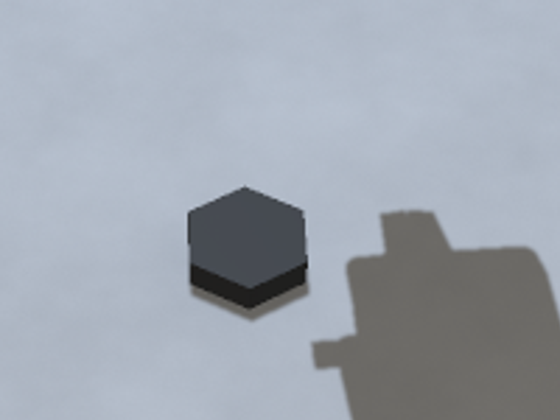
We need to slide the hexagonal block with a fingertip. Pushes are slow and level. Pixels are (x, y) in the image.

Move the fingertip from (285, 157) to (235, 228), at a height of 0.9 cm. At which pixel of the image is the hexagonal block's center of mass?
(246, 247)

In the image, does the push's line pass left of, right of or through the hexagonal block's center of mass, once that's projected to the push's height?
Left of it

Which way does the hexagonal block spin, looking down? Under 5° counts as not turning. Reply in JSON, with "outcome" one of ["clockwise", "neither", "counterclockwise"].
{"outcome": "counterclockwise"}
